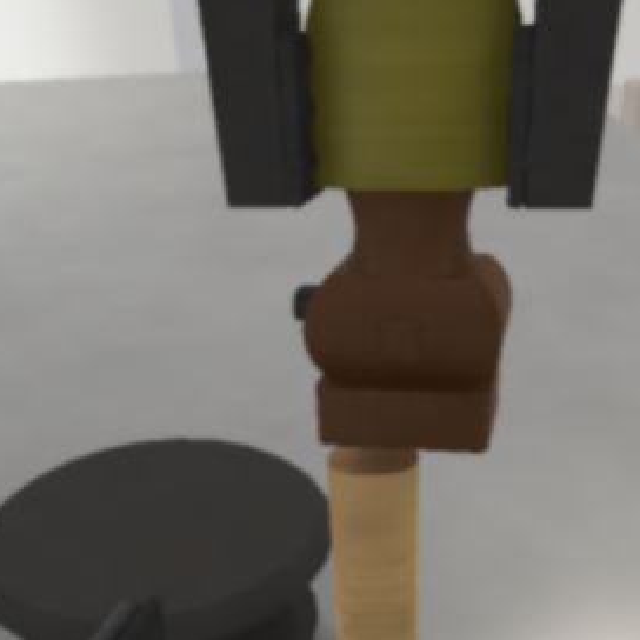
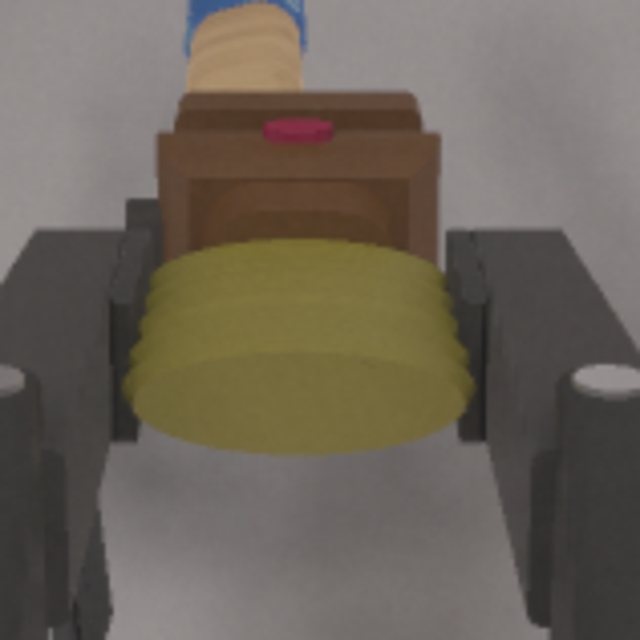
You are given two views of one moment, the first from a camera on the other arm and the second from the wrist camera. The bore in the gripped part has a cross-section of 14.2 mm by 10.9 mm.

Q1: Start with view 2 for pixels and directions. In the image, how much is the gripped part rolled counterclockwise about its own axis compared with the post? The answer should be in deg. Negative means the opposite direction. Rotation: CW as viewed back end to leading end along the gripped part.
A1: -14
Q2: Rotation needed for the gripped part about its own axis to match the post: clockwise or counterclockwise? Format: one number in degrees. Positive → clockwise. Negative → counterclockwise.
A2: -14
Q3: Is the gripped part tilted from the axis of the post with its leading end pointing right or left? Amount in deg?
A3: 1° right
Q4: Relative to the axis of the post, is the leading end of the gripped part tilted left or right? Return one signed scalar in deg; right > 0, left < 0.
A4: +1
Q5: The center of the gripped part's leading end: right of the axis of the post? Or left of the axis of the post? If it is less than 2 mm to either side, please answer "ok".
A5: Right
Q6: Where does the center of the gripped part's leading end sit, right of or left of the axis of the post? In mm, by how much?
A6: 5 mm right
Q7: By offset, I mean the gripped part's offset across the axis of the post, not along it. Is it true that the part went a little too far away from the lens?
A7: No
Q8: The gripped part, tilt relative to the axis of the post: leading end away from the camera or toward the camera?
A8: Away
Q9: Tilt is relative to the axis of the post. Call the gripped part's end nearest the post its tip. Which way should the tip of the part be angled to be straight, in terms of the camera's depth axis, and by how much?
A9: Toward the camera, 6°
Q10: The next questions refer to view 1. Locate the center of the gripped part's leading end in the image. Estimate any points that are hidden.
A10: (411, 423)
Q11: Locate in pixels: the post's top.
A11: (373, 457)
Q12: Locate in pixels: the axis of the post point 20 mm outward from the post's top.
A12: (369, 322)
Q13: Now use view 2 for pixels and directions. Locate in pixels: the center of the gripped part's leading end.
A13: (298, 188)
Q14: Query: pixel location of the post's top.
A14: (242, 181)
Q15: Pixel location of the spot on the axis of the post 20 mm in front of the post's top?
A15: (241, 259)
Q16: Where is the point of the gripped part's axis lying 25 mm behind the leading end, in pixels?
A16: (298, 266)
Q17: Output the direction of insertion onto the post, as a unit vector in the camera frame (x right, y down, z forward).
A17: [-0.02, -0.36, 0.93]
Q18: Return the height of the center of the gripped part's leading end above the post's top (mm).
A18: 5
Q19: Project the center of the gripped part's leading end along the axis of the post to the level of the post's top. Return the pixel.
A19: (297, 169)
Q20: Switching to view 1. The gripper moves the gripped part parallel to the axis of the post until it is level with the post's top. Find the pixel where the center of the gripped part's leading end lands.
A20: (411, 456)
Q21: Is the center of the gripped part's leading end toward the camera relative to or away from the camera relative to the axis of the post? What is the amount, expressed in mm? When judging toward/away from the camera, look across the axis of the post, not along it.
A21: 0 mm
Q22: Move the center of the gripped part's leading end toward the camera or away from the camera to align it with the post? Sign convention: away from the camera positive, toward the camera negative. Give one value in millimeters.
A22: 0
